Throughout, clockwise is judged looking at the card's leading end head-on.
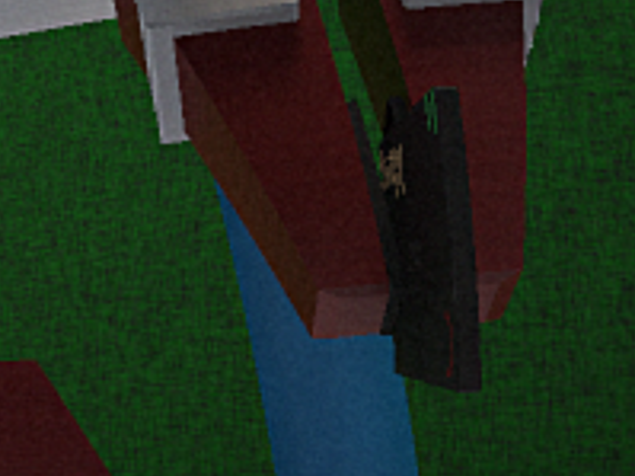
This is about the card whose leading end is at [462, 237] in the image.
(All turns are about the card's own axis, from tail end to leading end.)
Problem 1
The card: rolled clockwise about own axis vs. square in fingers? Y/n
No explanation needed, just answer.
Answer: Yes
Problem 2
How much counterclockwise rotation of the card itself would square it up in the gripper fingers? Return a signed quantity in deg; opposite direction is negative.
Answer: 4
